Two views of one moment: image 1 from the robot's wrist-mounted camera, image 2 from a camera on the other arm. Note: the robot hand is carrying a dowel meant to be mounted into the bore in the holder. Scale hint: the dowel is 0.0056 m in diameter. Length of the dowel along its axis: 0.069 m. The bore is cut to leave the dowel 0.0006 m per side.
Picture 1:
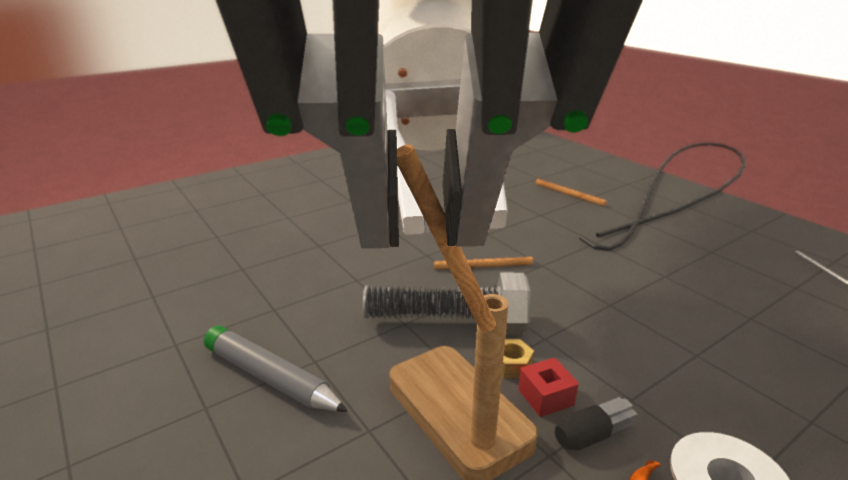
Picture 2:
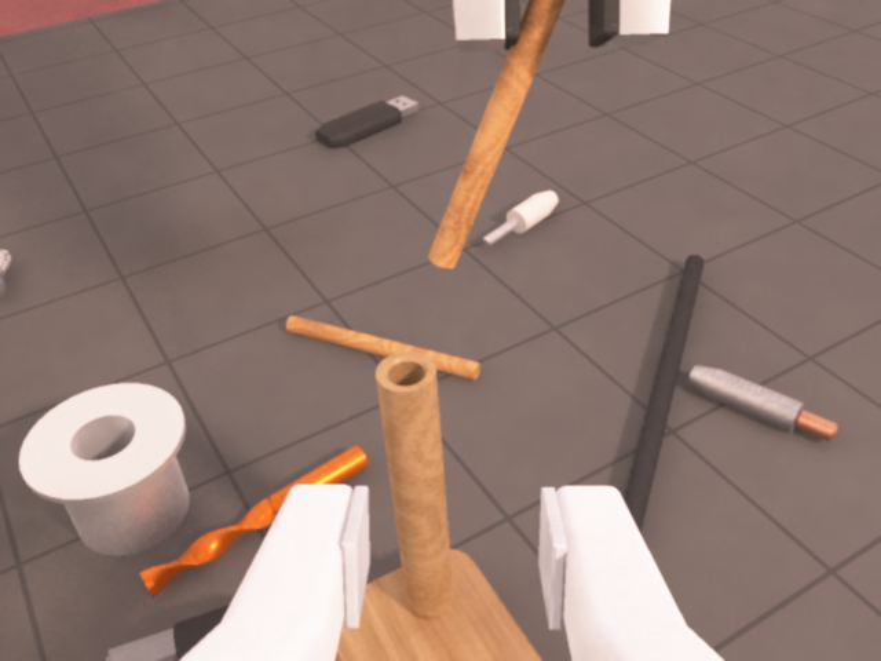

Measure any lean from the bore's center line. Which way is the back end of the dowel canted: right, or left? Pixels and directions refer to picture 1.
It's canted left.

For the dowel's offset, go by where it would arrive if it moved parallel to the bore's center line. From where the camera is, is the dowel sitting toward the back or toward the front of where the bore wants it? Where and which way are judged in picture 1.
front

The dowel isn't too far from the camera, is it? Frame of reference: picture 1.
No, it isn't.

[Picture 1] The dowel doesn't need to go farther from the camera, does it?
Yes, it does.

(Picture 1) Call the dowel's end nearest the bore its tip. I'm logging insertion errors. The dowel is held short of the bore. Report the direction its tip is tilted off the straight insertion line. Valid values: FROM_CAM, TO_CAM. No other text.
FROM_CAM

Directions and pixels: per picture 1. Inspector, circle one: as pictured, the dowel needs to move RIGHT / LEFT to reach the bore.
Right

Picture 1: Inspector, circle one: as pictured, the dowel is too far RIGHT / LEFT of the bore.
Left

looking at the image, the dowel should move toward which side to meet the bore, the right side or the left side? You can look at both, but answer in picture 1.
the right side
